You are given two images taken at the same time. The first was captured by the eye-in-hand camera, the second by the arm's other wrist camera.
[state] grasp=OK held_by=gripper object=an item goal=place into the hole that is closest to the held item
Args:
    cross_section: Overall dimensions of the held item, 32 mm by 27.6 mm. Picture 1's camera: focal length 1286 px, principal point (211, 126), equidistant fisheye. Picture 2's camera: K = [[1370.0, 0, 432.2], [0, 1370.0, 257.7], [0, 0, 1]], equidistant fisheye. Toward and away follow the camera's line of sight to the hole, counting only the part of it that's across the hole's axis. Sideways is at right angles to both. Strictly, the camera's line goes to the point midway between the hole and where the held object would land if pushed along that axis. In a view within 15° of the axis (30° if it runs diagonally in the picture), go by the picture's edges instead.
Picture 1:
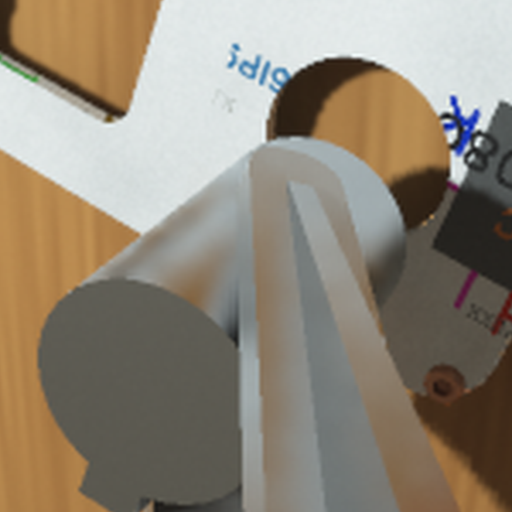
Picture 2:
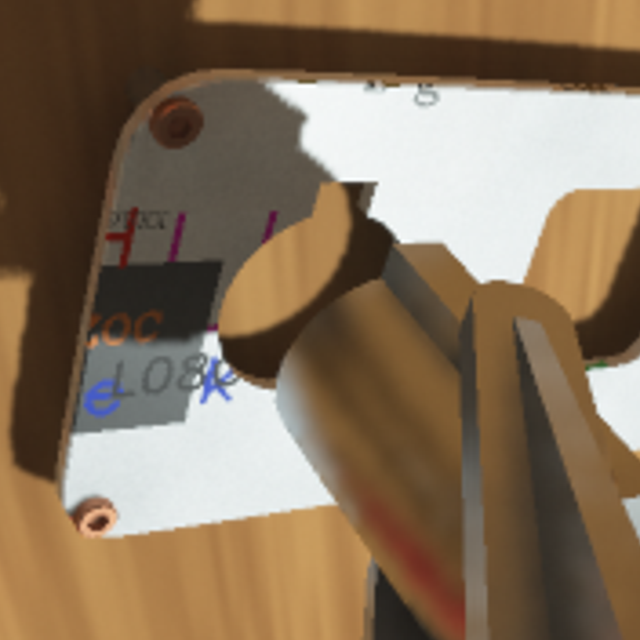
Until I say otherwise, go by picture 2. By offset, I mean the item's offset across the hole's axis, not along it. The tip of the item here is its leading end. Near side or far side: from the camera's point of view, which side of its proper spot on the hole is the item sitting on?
Near side
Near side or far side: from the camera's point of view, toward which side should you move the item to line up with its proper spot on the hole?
Far side
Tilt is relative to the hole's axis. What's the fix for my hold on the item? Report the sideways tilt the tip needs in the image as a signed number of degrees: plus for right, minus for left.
-2°
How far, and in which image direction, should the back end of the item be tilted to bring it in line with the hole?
2° to the right
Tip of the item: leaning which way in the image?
Right
